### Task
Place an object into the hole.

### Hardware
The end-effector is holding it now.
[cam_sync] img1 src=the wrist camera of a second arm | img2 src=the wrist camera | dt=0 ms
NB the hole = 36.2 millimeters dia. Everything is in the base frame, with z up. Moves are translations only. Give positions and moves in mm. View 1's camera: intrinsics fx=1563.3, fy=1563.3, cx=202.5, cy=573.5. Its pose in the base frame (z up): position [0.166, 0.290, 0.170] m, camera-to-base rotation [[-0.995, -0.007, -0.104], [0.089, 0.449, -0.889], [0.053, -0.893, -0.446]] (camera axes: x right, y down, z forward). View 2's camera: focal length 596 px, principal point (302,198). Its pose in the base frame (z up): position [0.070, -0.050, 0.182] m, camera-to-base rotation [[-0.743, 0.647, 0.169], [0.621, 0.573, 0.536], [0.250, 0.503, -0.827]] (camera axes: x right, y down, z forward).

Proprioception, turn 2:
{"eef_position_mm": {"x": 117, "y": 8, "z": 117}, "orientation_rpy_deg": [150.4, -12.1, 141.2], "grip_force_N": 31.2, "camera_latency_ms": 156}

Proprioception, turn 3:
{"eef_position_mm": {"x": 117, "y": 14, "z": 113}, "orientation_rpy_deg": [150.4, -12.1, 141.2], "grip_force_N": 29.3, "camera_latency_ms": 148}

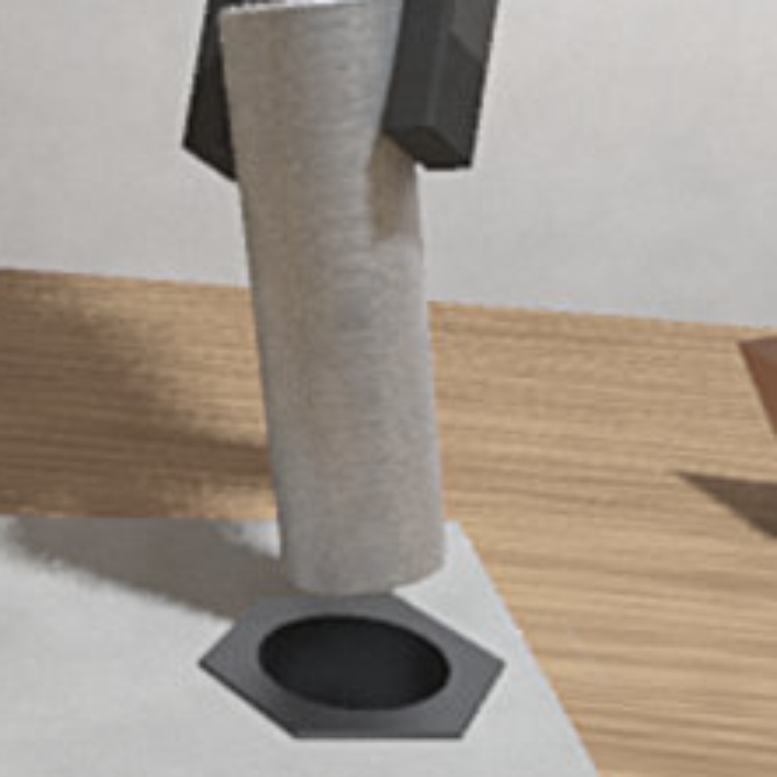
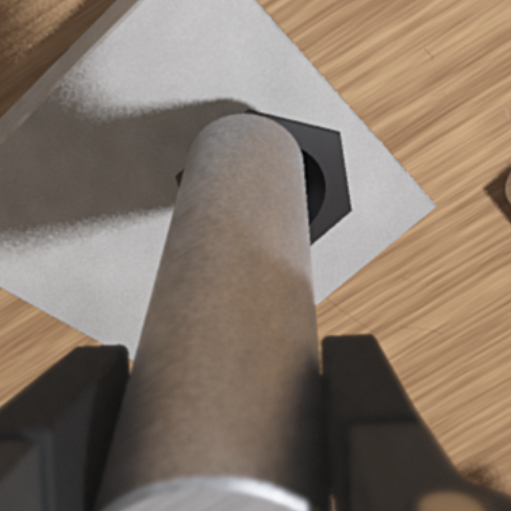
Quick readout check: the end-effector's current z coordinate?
113

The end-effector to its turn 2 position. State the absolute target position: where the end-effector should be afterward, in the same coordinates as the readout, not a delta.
{"x": 117, "y": 8, "z": 117}

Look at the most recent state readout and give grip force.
29.3 N
